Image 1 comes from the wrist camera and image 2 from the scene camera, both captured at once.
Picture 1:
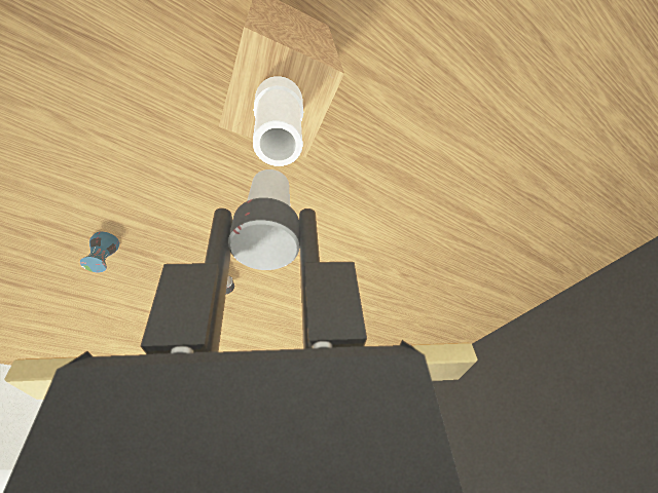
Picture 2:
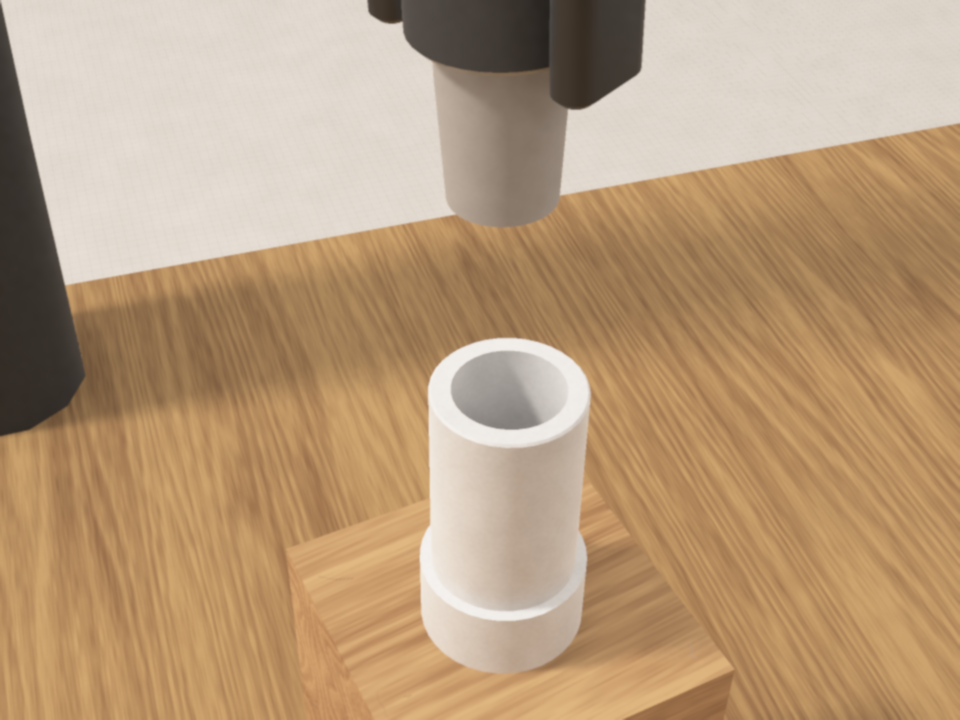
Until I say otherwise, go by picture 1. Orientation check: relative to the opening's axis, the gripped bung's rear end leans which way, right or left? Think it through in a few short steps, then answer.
Tip at (270, 185)
30 mm back along its center line: (266, 229)
If it were straight, that would be at (268, 229)
The difference has a component of 2.6 px left
At about 2.55 px/mm, that's 2.6 / 2.55 = 1.0 mm
Its rear end leans asin(1.0 / 30) = 2° that way, so its tip points right
=> left
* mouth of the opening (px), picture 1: (277, 144)
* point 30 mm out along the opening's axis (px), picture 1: (277, 176)
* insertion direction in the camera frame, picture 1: [-0.08, -0.71, 0.70]
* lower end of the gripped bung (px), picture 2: (502, 195)
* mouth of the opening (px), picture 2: (509, 388)
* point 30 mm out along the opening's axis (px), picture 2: (515, 239)
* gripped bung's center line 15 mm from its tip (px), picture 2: (502, 104)
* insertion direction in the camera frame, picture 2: [-0.01, 0.75, 0.66]
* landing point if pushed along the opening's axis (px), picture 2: (497, 381)
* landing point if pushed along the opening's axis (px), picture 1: (272, 144)
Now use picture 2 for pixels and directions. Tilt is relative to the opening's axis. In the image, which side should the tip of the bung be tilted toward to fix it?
Left
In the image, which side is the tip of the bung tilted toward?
Right
